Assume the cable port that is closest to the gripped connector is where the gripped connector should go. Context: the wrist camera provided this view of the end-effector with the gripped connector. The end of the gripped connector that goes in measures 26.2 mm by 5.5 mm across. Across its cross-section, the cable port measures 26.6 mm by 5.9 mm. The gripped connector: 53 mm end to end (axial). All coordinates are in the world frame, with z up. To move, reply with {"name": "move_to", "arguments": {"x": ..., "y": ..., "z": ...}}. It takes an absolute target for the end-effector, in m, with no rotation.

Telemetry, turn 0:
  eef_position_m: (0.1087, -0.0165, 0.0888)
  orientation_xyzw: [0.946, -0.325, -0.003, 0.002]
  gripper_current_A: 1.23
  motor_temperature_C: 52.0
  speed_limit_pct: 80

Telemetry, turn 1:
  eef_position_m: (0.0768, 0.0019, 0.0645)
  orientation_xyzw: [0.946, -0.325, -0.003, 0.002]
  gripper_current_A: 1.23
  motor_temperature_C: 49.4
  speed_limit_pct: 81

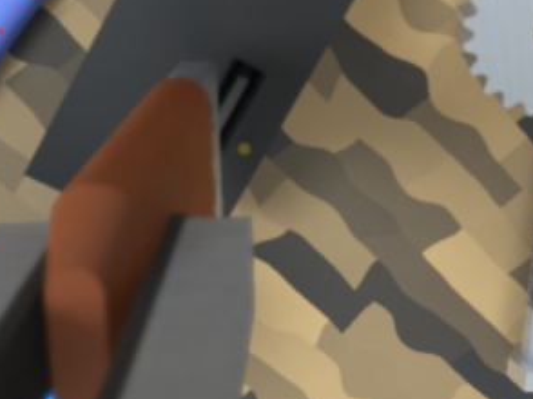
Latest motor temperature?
49.4 C

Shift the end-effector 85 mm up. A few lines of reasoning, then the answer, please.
Now at (0.0768, 0.0019, 0.0645)
Move by (0.0000, 0.0000, 0.0850)
x: 0.0768 + 0.0000 = 0.0768
y: 0.0019 + 0.0000 = 0.0019
z: 0.0645 + 0.0850 = 0.1495
=> {"name": "move_to", "arguments": {"x": 0.0768, "y": 0.0019, "z": 0.1495}}

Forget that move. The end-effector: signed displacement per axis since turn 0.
(-0.0319, 0.0184, -0.0243)
